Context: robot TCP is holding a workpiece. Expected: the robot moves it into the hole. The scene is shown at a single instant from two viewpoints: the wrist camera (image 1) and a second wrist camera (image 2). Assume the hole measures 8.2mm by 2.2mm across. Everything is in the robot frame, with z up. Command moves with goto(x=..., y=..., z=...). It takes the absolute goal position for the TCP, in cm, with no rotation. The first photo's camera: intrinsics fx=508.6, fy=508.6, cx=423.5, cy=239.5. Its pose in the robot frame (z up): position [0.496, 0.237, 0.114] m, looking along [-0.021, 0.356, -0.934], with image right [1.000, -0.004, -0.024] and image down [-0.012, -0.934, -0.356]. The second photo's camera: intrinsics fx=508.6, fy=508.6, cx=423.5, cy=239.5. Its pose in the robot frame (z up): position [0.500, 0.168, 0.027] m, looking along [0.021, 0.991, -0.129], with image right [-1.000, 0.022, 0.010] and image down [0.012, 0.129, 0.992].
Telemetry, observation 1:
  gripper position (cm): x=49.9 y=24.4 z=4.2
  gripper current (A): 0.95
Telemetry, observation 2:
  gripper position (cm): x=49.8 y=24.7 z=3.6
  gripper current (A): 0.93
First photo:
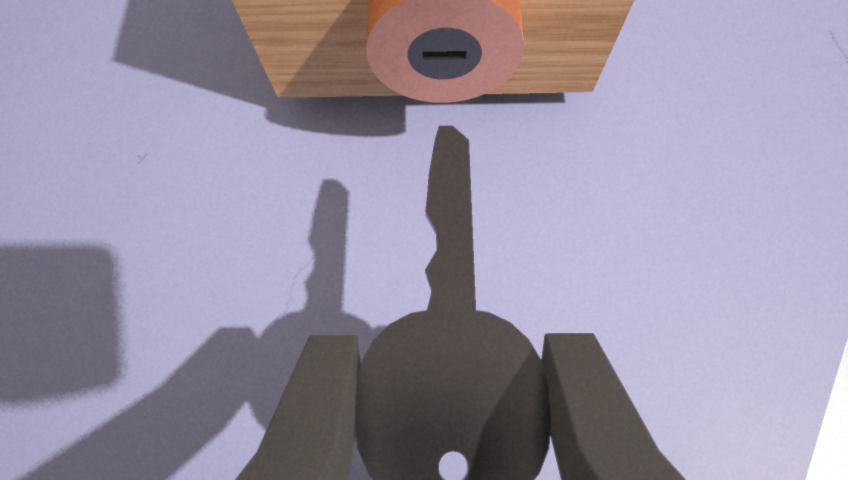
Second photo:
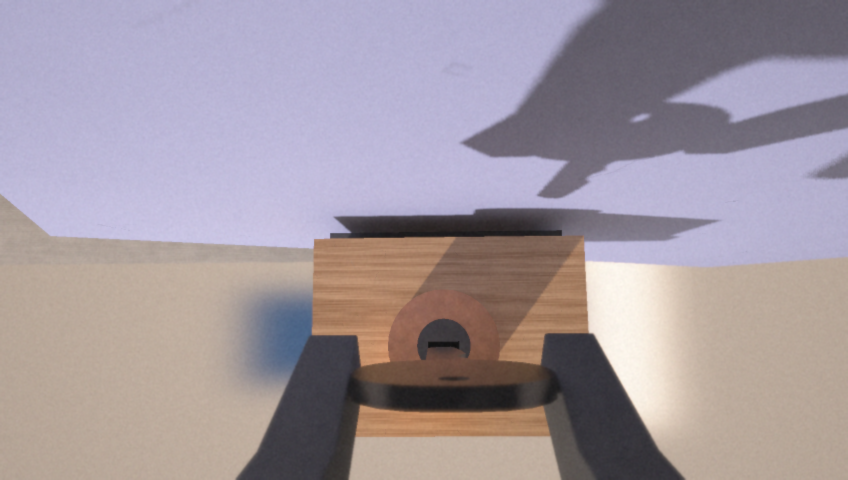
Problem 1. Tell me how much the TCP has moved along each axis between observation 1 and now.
x=-0.1 y=0.3 z=-0.6
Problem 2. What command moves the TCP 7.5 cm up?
goto(x=49.8, y=24.7, z=11.1)
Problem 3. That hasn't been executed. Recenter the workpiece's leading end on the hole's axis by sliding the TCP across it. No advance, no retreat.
goto(x=49.8, y=24.7, z=3.6)
